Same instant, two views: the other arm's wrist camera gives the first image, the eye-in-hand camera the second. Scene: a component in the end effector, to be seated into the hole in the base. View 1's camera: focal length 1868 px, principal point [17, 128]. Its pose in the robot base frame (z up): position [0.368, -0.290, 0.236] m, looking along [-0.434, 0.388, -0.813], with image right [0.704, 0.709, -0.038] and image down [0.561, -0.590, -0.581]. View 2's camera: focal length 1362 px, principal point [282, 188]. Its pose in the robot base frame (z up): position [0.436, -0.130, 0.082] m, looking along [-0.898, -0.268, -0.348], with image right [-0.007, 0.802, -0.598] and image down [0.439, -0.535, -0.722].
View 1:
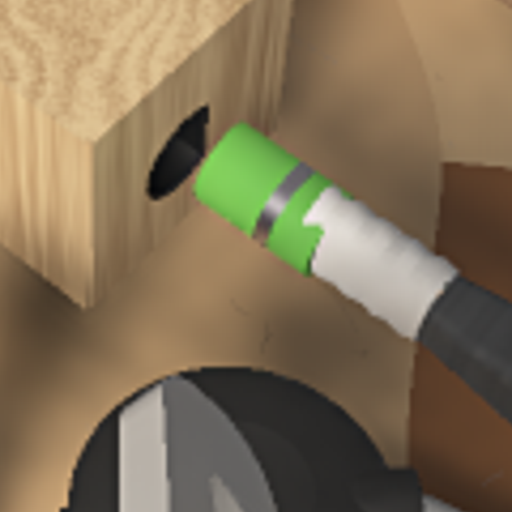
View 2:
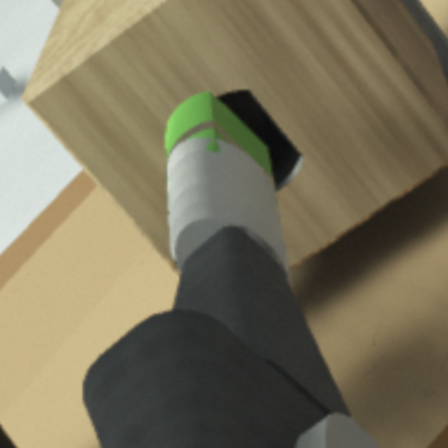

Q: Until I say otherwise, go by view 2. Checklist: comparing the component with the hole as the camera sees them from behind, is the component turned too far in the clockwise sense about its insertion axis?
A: No
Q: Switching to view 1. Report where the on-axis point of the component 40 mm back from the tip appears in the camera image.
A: [480, 336]
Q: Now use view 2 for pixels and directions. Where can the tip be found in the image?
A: [216, 136]
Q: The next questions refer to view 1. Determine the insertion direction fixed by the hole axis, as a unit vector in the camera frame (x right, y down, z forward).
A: [-0.73, -0.54, 0.42]
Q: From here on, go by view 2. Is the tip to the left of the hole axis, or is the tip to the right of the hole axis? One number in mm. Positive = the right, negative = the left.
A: -3.7
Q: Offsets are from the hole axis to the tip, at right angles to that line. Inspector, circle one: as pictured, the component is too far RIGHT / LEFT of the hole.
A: Left
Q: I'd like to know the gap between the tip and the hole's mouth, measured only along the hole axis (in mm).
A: 6.7 mm
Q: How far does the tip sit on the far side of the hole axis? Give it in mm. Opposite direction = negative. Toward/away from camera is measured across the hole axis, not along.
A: -4.0
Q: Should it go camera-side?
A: No.
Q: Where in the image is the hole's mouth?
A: [246, 145]
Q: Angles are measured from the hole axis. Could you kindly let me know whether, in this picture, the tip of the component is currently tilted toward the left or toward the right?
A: The tip is tilted toward the left.
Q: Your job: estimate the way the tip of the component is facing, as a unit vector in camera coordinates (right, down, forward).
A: [-0.09, -0.44, 0.89]
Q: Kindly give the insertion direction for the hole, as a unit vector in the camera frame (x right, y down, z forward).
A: [-0.02, -0.42, 0.91]
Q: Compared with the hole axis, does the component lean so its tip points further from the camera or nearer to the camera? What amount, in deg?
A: nearer, 1°
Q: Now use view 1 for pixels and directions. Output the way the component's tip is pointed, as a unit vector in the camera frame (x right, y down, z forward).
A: [-0.76, -0.55, 0.35]
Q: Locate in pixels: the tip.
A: [222, 158]
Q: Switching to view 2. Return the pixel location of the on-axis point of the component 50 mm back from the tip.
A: [242, 357]
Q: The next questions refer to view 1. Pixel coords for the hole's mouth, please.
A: [183, 152]
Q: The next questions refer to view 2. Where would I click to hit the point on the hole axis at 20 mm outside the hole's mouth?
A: [245, 213]
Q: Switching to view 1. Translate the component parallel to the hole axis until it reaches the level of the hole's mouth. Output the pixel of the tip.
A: [183, 130]
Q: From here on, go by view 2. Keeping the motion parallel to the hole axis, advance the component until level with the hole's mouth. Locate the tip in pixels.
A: [218, 115]
